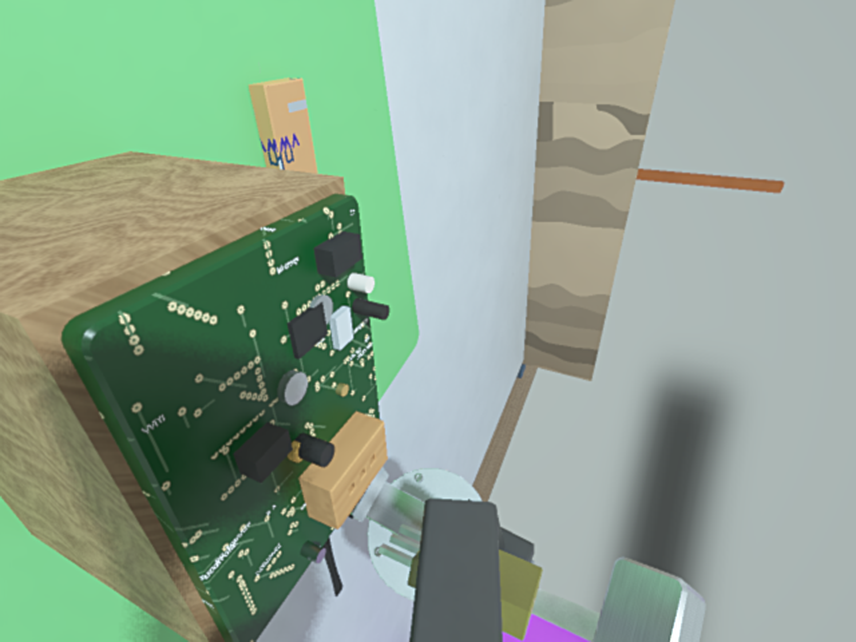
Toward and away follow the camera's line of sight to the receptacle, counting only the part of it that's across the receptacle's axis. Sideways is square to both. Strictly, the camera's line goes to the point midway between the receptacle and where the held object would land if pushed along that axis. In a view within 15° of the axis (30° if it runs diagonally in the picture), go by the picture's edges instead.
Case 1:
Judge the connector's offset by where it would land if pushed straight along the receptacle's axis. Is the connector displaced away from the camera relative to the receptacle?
No
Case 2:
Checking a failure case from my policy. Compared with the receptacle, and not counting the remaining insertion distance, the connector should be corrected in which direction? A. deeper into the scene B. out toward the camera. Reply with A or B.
A
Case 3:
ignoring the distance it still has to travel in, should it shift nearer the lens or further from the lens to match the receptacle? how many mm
further from the lens, 6.0 mm
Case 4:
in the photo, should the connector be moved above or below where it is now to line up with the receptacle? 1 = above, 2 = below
1
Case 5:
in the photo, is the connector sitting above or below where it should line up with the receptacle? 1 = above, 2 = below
2
